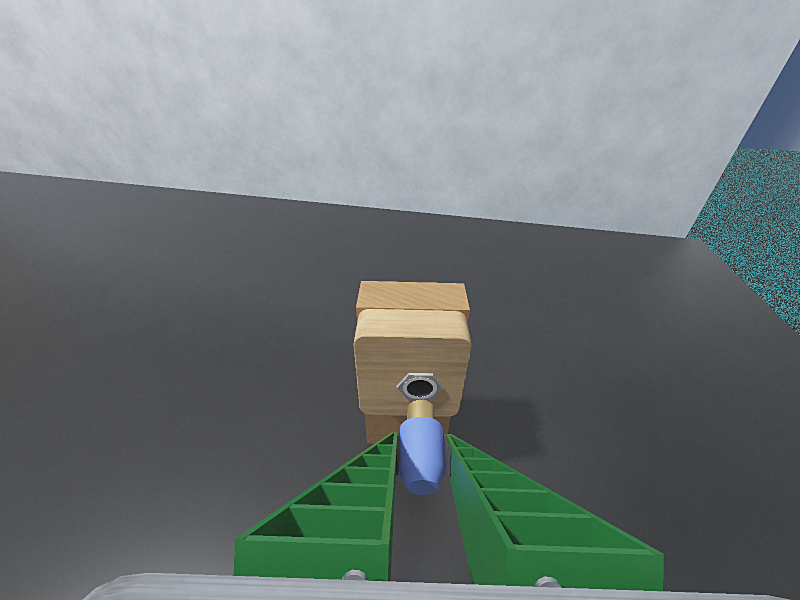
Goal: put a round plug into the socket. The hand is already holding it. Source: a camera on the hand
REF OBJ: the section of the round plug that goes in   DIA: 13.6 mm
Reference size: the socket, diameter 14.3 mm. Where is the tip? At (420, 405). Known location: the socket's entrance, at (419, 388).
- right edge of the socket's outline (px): (433, 388)
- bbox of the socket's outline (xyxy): [406, 379, 433, 396]
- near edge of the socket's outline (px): (419, 379)
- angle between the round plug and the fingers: 39°
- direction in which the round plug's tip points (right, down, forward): [0.03, -0.62, 0.78]

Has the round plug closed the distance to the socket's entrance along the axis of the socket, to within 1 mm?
no
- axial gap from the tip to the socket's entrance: 10.6 mm
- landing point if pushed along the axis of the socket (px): (420, 388)
